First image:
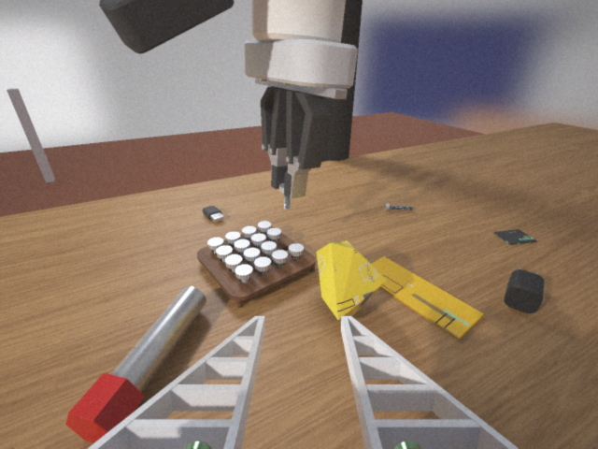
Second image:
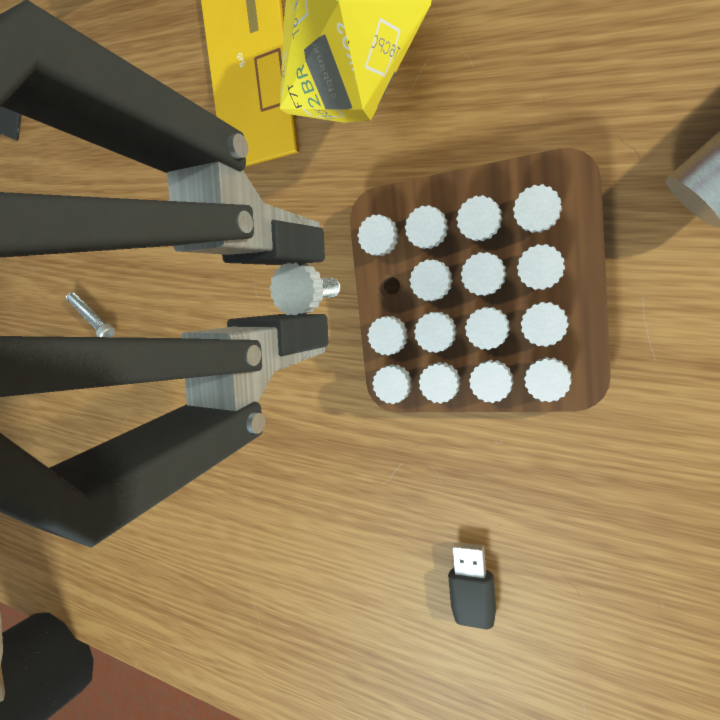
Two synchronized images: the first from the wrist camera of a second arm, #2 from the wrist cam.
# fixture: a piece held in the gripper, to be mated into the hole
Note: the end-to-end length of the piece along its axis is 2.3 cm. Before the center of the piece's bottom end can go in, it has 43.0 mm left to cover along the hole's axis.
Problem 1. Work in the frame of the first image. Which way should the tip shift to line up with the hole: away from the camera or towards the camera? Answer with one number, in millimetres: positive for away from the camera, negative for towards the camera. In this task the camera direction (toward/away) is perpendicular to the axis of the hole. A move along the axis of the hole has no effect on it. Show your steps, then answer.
The first image: tip at (287, 208), hole at (284, 248)
The second image: tip at (332, 287), hole at (390, 286)
Let g be the gap along the axis, d the offset away from the first image's camera, and s the offset to the right in the first image
s ≈ 2.7 mm
In the first image it looks 36.7 mm out along the axis: 0.83 g + 0.55 d = 36.7
In the second image it looks 0.2 mm across the axis (down is positive): 0.87 d - 0.49 s = 0.2
Solving: g = 43.1 mm, d = 1.8 mm
Final answer: -1.8
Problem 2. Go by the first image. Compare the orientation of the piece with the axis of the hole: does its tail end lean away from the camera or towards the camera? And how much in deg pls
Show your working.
If it were straight, the piece would be seen about 64° from end-on
It's seen about 65° from end-on
Its tail end leans 65 - 64 = 1° away from the camera, so its tip points towards the camera
Final answer: away, 1°
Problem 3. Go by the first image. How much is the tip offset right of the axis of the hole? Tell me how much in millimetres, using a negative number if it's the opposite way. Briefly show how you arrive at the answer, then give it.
Tip at (287, 208), hole at (284, 248)
Gap along the axis ≈ 43.0 mm
Pushed straight in, it lands at (287, 247)
Its miss has a component of 2.7 px right
Scale that way ≈ 1.0 px/mm
Offset = 2.7 / 1.0 = 2.7 mm
Final answer: +2.7
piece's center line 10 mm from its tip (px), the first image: (287, 198)
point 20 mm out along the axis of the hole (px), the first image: (284, 230)
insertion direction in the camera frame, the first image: [-0.01, 0.86, 0.50]
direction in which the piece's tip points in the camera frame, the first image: [-0.03, 0.88, 0.48]
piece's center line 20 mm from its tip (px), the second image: (296, 289)
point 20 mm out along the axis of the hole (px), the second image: (370, 286)
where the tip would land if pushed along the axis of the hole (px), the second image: (382, 286)
